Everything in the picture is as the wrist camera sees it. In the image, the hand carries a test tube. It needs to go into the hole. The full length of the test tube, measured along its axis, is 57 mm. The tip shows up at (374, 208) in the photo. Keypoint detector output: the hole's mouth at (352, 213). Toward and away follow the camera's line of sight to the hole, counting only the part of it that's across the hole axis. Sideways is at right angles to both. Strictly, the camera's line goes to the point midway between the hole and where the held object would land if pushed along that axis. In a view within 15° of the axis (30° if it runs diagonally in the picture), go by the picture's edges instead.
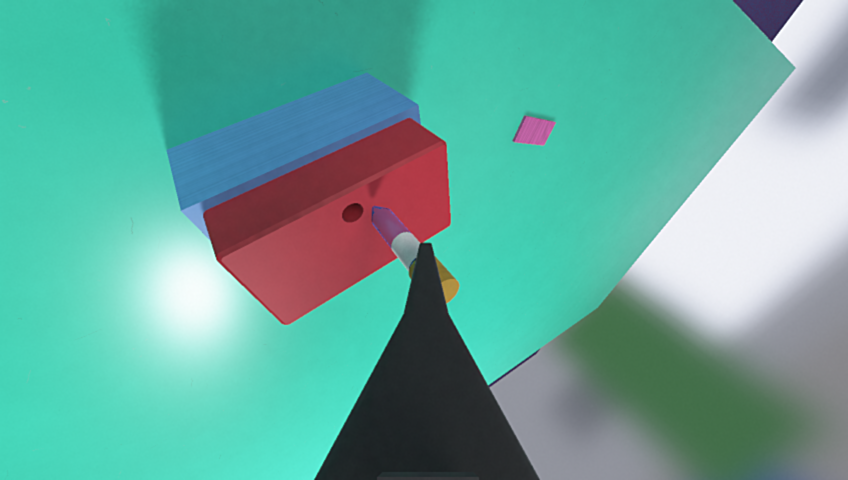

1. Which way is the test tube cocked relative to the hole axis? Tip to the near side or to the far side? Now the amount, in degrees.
Far side, 8°

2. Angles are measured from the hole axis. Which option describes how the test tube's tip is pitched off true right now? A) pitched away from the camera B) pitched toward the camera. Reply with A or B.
A

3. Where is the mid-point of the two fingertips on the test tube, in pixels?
(425, 263)

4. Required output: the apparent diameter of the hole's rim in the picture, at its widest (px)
24 px

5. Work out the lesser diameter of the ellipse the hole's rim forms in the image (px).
17 px

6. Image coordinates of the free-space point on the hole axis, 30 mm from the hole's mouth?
(387, 255)

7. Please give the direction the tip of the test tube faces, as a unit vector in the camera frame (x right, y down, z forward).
[-0.50, -0.53, 0.68]

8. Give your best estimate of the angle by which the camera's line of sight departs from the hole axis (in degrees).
44°

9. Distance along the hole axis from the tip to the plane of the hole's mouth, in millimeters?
3.5 mm

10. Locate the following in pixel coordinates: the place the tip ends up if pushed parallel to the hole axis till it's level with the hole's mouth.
(370, 203)
